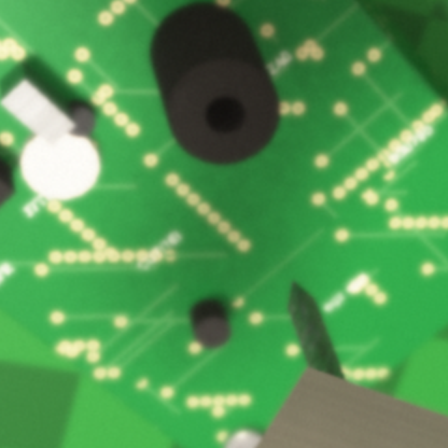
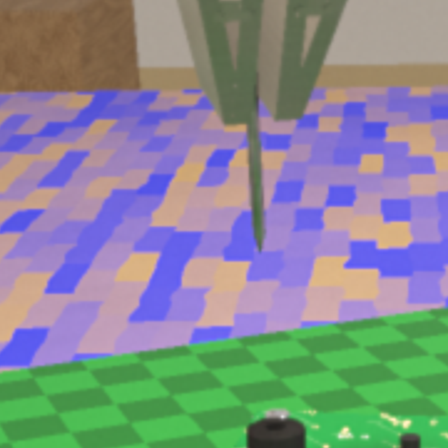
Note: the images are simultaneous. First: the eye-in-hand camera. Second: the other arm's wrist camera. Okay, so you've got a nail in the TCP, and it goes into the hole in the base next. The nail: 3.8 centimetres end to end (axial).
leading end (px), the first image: [293, 282]
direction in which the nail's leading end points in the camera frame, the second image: [0.01, 0.92, 0.38]
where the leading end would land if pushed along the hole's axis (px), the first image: [229, 105]
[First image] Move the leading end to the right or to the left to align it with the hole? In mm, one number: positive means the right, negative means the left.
-0.7
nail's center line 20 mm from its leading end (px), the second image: [253, 134]
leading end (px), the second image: [260, 252]
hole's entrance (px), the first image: [225, 115]
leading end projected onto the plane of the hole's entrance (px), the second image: [269, 427]
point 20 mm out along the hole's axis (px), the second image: [269, 318]
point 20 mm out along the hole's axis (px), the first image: [262, 219]
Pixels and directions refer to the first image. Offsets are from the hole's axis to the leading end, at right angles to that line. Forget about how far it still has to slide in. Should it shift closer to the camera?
No
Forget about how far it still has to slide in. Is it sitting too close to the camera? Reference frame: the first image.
Yes
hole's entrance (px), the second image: [275, 426]
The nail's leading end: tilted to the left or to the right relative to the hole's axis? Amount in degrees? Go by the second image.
0°
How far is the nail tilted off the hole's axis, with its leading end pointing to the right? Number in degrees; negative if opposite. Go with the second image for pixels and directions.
0
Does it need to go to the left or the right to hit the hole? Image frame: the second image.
right
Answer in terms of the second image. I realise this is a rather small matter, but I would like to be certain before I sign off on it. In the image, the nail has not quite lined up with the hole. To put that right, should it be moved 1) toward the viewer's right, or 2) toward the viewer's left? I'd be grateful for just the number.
1
